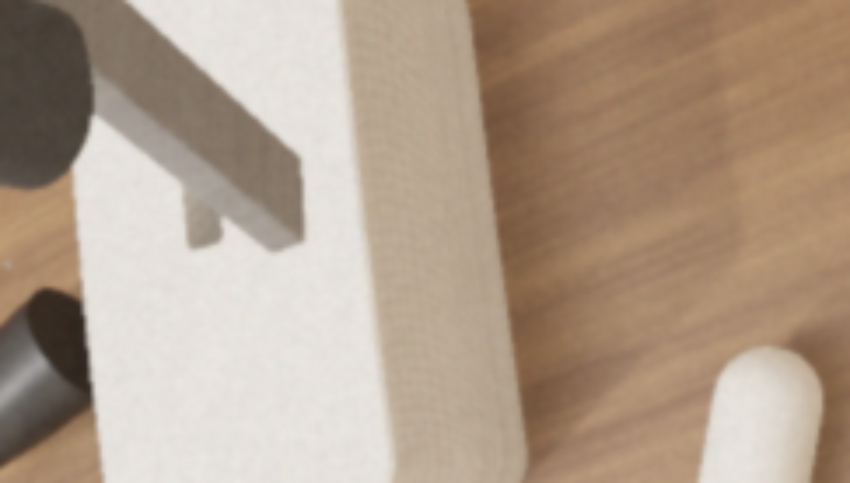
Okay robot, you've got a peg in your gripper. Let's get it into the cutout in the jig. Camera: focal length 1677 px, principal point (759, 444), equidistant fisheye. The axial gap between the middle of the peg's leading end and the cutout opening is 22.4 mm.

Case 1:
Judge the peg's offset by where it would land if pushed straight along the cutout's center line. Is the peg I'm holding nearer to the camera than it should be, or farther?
It's nearer than it should be.
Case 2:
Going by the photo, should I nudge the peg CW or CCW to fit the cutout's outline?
Nudge it 7° CW.
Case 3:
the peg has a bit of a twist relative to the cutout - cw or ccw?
ccw
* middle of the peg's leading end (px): (287, 206)
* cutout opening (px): (201, 202)
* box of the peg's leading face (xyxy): [266, 156, 308, 257]
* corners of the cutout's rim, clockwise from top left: (178, 162), (215, 150), (224, 243), (187, 253)
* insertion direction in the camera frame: [0.31, 0.00, 0.95]
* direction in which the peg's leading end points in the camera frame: [0.28, 0.31, 0.91]
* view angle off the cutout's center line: 38°
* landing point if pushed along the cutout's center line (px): (422, 236)
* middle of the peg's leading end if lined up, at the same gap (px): (54, 171)
